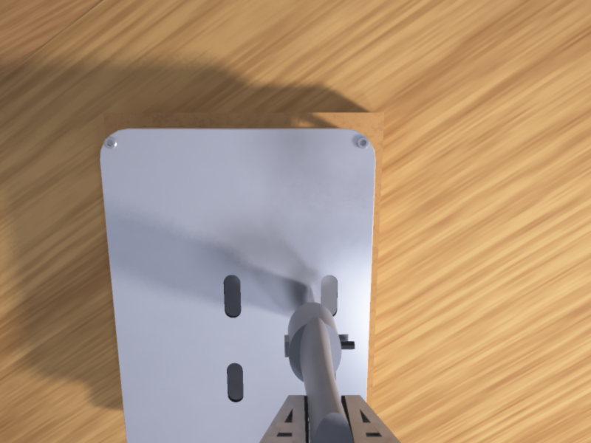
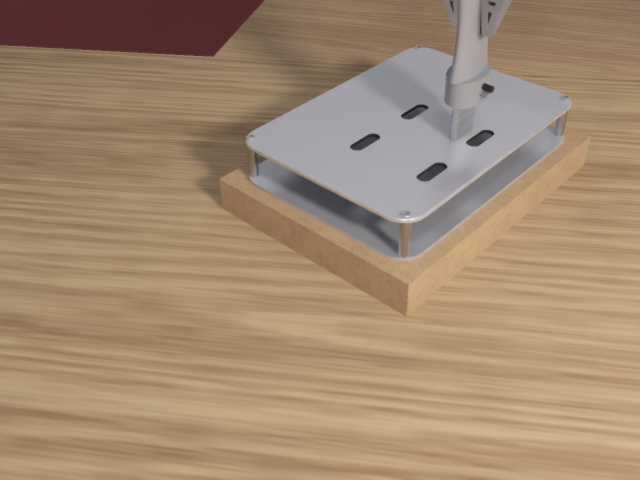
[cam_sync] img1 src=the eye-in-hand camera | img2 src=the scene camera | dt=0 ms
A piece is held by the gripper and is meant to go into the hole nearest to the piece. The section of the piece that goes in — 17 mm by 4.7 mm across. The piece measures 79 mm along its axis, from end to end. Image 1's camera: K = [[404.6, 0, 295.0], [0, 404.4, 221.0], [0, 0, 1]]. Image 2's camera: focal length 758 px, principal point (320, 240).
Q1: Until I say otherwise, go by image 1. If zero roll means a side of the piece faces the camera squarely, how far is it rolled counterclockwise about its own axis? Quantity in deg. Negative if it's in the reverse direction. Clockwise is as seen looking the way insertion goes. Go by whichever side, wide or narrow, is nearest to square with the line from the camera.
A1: -9

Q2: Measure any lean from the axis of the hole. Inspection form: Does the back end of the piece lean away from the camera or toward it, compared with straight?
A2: The back end leans 4° away from the camera.

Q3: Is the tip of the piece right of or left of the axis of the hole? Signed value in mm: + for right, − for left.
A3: -9.6

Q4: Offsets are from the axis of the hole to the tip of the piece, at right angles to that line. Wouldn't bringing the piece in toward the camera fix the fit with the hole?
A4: Yes

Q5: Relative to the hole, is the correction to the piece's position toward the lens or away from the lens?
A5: Toward the lens

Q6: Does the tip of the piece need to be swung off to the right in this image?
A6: Yes.

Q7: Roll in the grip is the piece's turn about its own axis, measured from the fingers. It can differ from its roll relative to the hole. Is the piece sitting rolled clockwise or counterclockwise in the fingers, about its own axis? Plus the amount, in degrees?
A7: 0°
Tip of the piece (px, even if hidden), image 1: (307, 304)
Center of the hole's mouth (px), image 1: (329, 296)
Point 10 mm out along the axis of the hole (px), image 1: (331, 306)
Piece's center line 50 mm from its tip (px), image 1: (319, 381)
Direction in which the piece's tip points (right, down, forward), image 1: [-0.05, -0.27, 0.96]
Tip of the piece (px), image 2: (461, 133)
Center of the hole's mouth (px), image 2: (480, 138)
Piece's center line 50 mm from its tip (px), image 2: (471, 43)
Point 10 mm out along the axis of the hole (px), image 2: (482, 120)
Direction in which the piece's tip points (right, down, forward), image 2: [0.03, 0.73, 0.69]
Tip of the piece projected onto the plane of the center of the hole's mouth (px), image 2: (461, 134)
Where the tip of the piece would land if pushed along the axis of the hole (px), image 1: (307, 304)
